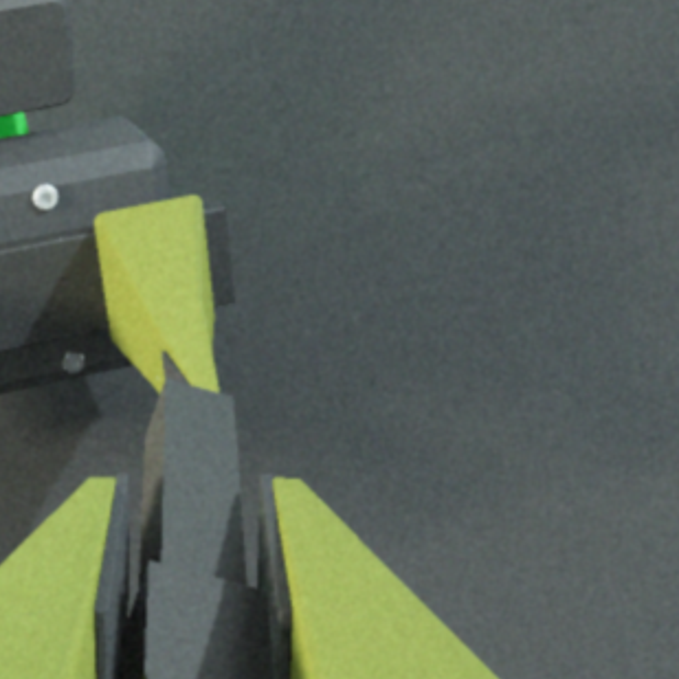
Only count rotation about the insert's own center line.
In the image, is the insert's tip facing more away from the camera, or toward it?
away

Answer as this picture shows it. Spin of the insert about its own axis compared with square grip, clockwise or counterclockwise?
clockwise
